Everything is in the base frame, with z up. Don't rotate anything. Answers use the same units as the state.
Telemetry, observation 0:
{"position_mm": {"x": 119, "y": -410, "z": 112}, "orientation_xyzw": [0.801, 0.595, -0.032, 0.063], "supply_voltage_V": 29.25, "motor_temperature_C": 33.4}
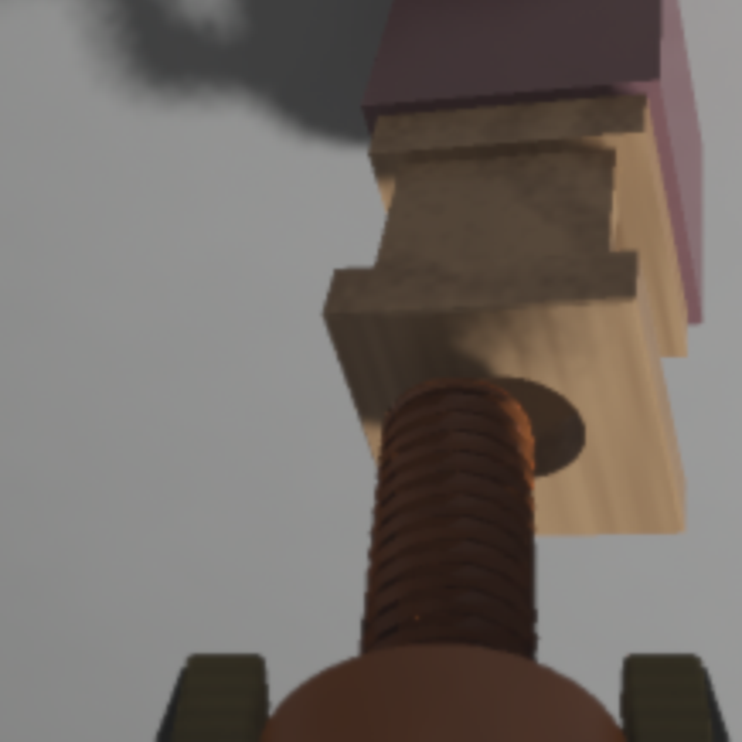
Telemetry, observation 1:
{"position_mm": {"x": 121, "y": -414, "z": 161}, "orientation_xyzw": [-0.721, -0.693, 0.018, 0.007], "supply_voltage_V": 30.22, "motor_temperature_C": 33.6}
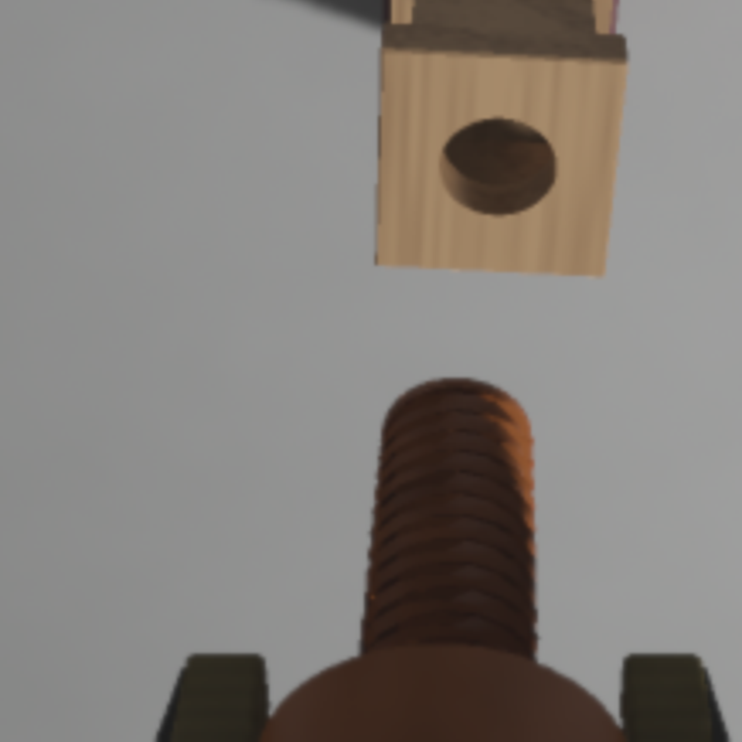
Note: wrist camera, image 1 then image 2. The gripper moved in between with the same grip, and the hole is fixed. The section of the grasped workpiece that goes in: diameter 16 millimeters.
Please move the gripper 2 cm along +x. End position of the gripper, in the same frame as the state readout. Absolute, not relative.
{"x": 141, "y": -414, "z": 161}
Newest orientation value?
[-0.721, -0.693, 0.018, 0.007]
